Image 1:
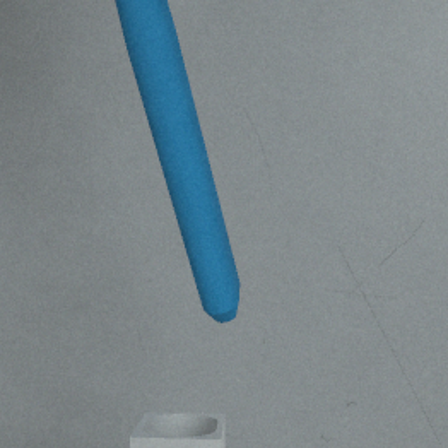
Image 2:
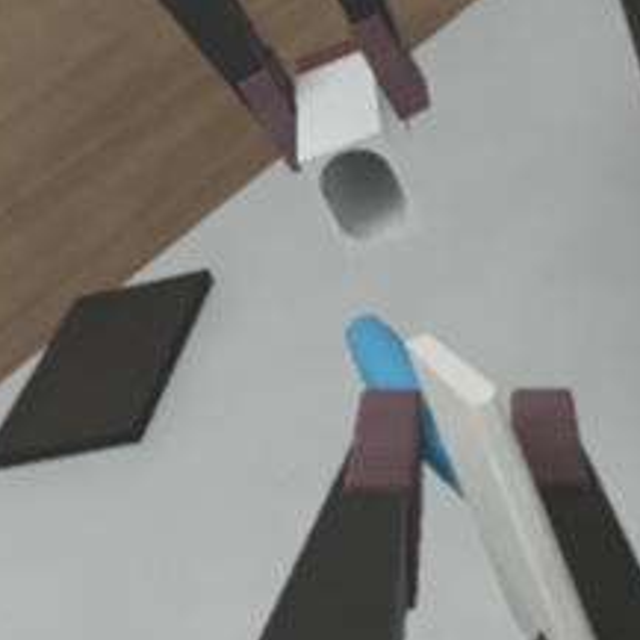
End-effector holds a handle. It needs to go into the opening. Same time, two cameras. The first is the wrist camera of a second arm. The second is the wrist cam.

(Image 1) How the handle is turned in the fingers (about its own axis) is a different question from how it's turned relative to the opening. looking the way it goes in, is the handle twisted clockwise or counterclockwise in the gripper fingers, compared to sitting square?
counterclockwise
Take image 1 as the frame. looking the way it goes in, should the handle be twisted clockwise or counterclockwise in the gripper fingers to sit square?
clockwise
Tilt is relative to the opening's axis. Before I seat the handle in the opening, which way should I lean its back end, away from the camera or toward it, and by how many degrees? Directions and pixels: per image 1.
Away from the camera, by 27.2 degrees.
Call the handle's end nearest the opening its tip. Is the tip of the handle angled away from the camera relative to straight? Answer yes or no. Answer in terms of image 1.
yes
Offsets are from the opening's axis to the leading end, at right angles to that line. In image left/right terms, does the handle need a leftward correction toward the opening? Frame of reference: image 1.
Yes
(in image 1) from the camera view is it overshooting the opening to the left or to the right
to the right
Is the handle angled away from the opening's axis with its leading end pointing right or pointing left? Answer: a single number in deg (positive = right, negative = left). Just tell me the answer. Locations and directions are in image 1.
14.8
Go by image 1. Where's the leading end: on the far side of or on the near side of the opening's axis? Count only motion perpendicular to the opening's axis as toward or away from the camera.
Far side
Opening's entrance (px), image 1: (180, 424)
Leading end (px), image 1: (226, 311)
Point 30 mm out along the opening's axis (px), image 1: (182, 265)
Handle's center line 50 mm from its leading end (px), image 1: (159, 67)
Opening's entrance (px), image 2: (364, 196)
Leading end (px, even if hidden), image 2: (371, 350)
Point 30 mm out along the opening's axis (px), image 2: (373, 286)
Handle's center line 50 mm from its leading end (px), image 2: (402, 389)
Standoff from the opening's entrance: 20.5 mm
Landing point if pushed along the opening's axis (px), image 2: (365, 286)
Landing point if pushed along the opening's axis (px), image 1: (224, 406)
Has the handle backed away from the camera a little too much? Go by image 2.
Yes
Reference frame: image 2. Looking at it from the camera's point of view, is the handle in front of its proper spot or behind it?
behind
